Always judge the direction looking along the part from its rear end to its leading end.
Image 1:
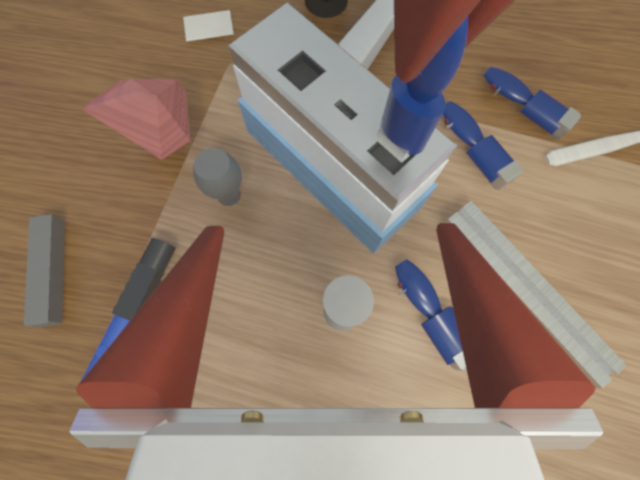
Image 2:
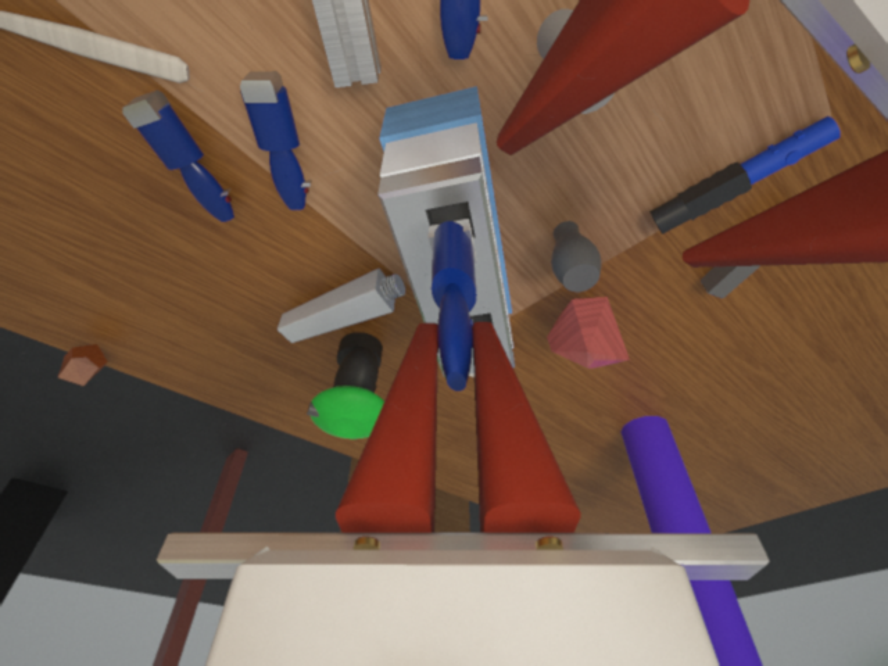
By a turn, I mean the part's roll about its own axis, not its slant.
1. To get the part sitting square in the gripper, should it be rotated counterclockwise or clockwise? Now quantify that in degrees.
clockwise, 11°
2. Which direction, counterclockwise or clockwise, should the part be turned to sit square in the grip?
clockwise
